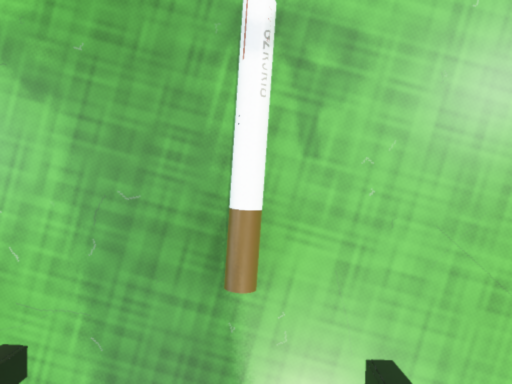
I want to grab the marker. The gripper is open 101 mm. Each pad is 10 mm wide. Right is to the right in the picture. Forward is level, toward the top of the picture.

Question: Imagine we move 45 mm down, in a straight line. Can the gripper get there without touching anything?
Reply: Yes

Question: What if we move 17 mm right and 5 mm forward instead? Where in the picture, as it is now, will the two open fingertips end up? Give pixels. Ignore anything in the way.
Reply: [83, 344] and [422, 358]

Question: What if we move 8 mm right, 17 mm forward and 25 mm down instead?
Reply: [89, 282] and [370, 292]
